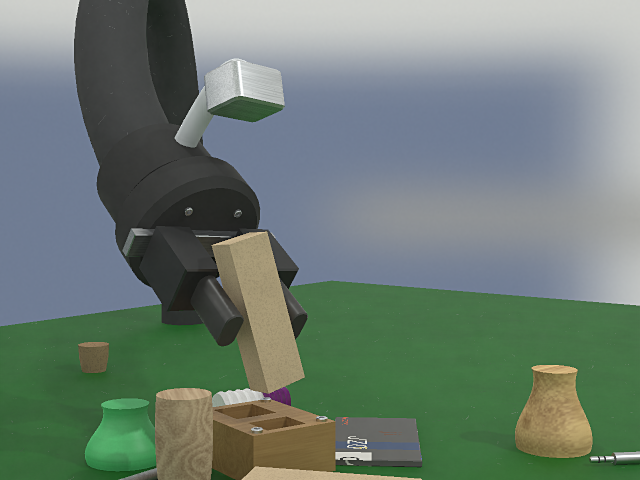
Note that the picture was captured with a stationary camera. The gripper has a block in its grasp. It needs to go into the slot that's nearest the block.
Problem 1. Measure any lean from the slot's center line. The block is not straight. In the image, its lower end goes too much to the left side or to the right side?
right
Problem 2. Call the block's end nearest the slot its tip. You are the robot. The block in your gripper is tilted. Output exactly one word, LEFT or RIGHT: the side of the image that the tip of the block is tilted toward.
RIGHT
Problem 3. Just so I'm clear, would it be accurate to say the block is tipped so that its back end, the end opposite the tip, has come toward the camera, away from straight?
Yes
